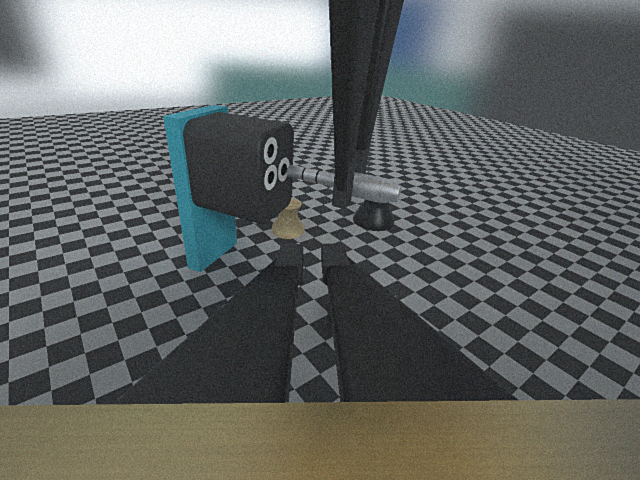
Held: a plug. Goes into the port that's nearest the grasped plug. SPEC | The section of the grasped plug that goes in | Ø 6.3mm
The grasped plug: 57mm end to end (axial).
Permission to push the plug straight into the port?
Yes. It's lined up and straight, so guide it straight in.
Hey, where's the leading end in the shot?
[288, 170]
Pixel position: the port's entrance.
[283, 169]
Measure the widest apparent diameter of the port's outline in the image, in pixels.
13 px
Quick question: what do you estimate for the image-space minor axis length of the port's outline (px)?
6 px
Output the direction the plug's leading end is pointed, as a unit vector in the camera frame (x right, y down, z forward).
[-0.91, -0.26, 0.34]
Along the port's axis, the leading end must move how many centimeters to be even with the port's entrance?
0.3 cm
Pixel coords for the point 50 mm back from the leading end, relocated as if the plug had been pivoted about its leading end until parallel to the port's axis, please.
[383, 190]
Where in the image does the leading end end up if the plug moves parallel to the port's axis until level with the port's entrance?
[283, 169]
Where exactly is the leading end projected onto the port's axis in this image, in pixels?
[288, 170]
